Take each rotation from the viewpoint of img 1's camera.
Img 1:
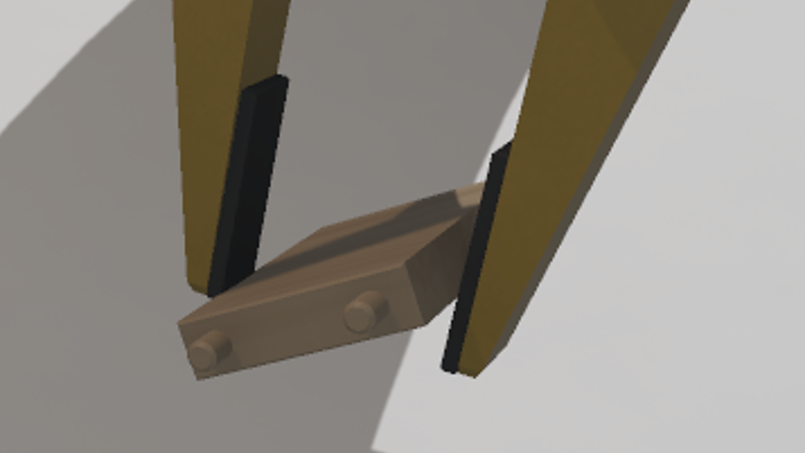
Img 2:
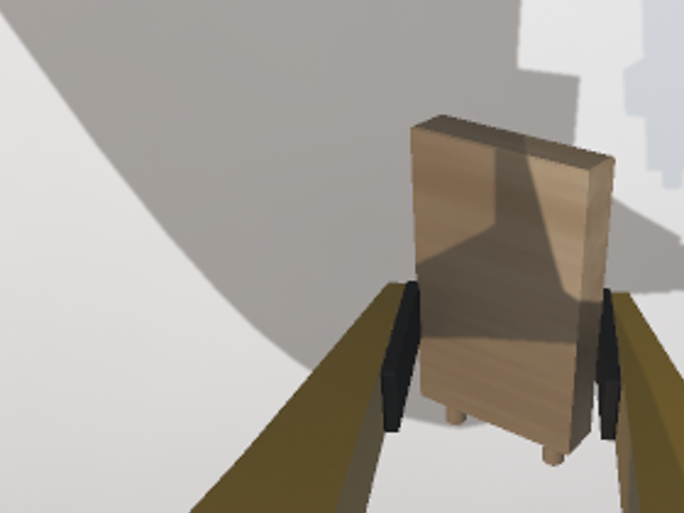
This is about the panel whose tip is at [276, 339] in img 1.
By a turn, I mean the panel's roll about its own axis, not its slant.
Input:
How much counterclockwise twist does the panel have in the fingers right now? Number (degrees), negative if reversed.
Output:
31
